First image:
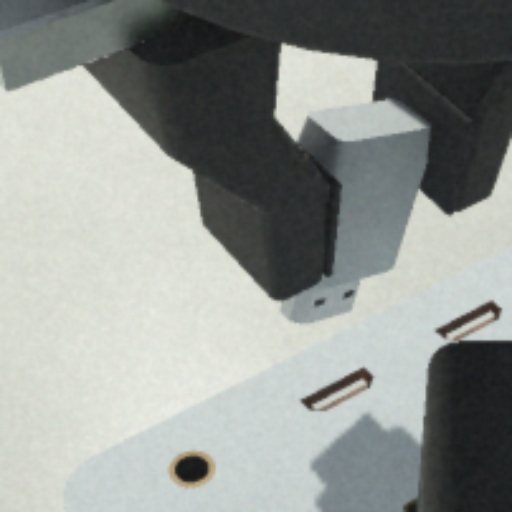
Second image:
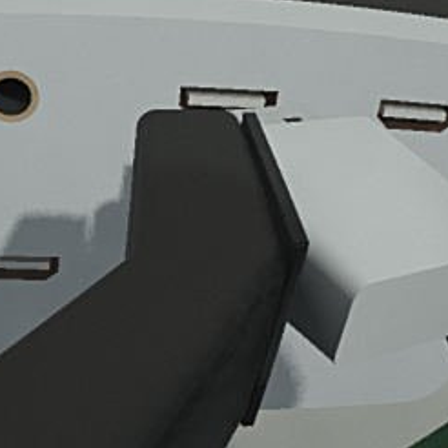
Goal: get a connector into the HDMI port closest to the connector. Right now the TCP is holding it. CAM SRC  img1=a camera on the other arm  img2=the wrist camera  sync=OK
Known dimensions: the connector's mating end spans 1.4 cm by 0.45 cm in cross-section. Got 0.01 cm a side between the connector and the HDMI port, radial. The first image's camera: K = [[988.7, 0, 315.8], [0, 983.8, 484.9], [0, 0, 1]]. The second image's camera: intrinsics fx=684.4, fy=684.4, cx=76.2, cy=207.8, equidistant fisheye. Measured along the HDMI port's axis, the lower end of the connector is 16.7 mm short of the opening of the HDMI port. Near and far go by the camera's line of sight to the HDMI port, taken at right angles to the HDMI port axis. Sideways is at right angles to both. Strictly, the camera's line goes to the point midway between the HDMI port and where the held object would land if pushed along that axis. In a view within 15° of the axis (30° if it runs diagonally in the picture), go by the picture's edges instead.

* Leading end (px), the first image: [320, 311]
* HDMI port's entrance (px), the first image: [340, 391]
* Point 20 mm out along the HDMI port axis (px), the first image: [342, 308]
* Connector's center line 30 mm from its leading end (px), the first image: [363, 146]
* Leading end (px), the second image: [250, 124]
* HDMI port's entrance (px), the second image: [228, 104]
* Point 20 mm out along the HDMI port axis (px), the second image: [261, 171]
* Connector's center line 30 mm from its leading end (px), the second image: [402, 277]
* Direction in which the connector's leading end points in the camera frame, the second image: [-0.25, -0.52, 0.81]
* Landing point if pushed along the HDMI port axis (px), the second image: [223, 74]
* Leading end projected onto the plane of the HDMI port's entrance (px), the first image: [320, 379]
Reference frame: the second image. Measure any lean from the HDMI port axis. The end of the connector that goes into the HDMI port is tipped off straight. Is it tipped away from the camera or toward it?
toward
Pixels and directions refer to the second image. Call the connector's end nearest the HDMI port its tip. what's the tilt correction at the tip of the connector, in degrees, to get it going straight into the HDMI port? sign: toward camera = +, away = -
-8°
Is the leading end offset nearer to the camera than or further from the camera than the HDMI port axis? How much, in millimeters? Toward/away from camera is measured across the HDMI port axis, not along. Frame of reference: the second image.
Nearer, 4.4 mm
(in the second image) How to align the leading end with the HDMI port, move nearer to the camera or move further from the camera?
Further
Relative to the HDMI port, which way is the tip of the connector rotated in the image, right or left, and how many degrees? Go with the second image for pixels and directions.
Left, 12 degrees
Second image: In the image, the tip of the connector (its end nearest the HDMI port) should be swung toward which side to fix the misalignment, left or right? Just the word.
right
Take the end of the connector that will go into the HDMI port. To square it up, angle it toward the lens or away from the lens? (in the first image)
Away from the lens
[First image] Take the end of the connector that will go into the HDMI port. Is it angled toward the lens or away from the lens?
Toward the lens
